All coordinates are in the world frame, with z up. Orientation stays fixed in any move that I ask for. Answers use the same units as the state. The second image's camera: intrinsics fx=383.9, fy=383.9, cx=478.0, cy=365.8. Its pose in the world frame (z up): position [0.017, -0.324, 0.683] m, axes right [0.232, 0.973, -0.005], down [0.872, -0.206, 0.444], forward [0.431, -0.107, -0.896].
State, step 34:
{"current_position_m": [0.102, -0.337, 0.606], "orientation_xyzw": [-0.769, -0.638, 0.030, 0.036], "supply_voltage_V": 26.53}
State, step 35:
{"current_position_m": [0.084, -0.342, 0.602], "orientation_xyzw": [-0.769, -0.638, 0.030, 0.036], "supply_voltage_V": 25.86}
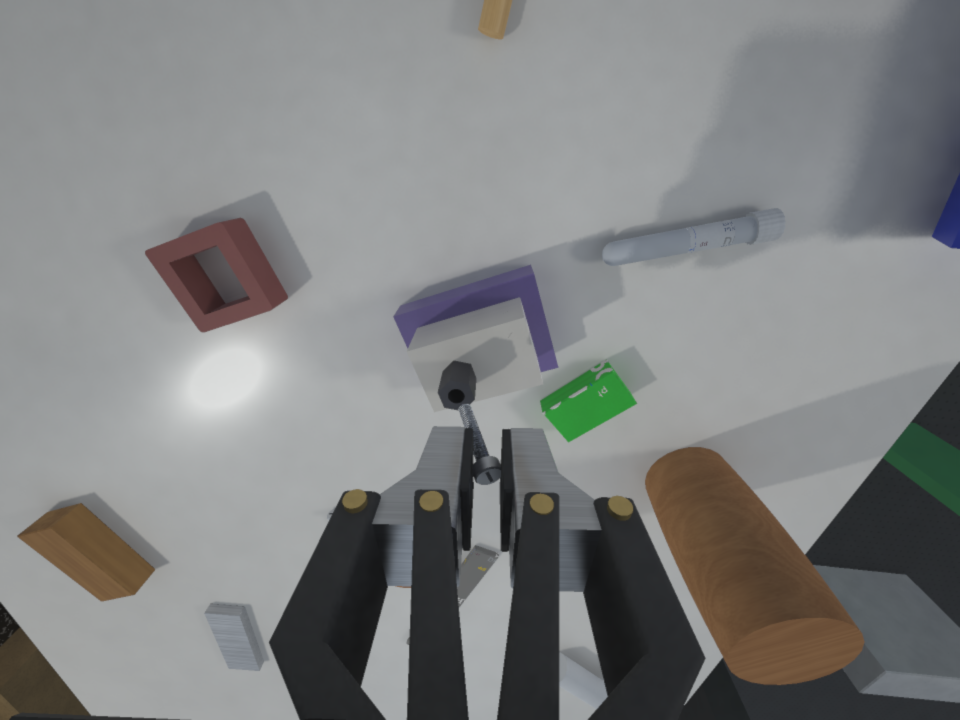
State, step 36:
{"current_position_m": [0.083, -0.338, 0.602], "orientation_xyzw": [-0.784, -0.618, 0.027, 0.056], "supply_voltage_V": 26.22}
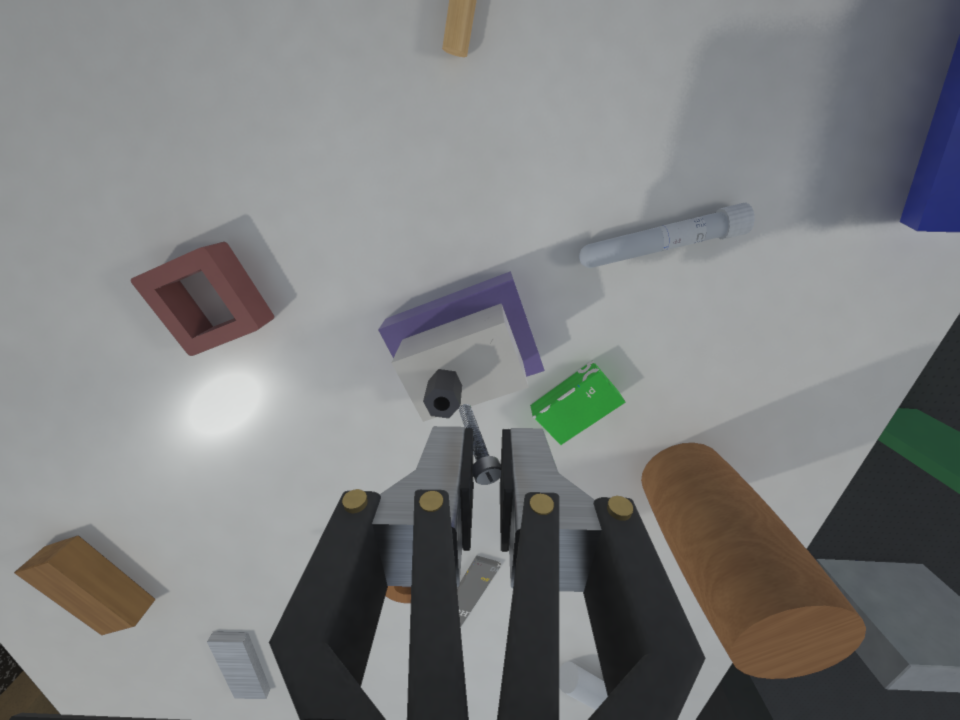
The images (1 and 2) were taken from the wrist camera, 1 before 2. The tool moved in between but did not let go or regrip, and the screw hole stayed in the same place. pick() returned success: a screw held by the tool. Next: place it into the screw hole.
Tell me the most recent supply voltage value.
26.22 V

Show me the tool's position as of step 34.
[0.102, -0.337, 0.606]
